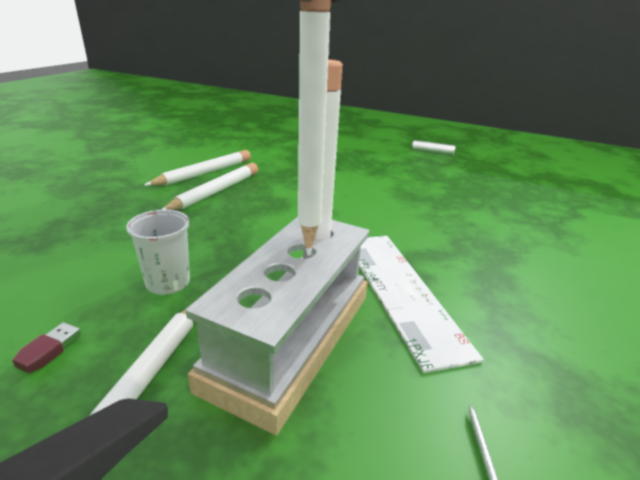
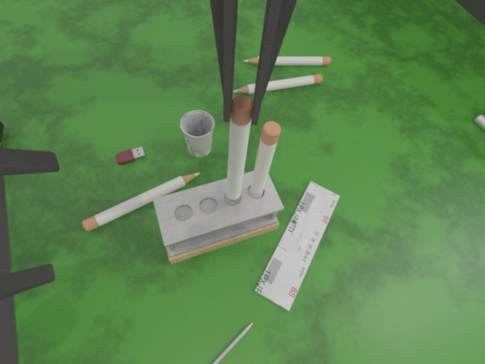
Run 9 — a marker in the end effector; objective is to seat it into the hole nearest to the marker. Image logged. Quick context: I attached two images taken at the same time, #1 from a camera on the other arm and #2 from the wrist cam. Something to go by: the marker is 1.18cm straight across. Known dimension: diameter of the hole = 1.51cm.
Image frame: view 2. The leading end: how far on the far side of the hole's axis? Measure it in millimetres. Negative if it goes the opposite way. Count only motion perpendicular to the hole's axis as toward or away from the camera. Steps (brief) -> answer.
View 2: leading end at [232, 203], hole at [232, 197]
View 1: leading end at [308, 255], hole at [301, 250]
Let g be the gap along the axis, d the offset away from view 2's camera, and s the offset to the right in view 2
s ≈ 0.2 mm
In view 2 it looks -5.1 mm out along the axis: 0.43 g + 0.9 d = -5.1
In view 1 it looks -2.2 mm out along the axis: 0.85 g + 0.42 d + 0.33 s = -2.2
Solving: g = 0.2 mm, d = -5.8 mm
Answer: -5.8
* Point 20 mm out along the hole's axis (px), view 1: [302, 217]
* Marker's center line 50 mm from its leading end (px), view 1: [311, 164]
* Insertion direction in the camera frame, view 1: [-0.05, 0.86, 0.51]
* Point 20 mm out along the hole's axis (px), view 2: [233, 187]
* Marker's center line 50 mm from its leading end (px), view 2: [235, 175]
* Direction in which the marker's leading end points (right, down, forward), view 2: [-0.07, 0.49, 0.87]
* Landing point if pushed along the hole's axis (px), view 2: [232, 203]
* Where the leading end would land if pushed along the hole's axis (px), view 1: [308, 255]
